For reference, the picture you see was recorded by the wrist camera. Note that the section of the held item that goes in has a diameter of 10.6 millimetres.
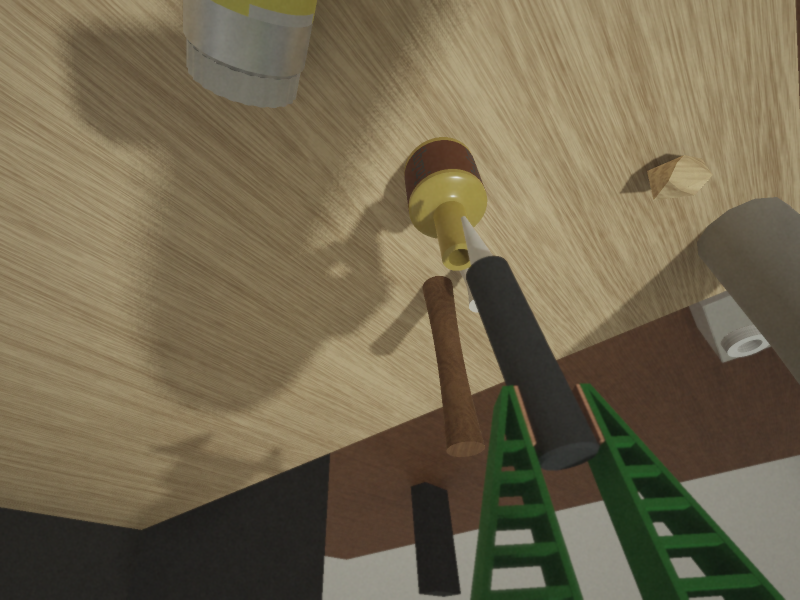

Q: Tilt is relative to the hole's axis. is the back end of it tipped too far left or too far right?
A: right

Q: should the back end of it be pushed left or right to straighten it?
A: left

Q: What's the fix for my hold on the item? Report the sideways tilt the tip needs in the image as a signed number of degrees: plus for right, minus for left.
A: 5°

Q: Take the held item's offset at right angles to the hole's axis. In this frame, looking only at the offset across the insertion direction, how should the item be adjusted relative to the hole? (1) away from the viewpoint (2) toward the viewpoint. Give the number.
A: 1

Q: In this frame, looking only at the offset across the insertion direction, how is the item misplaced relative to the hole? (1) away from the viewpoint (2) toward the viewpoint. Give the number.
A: 2

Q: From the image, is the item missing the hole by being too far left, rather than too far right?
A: No

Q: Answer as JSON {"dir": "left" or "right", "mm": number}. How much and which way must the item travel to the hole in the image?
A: {"dir": "left", "mm": 6.0}
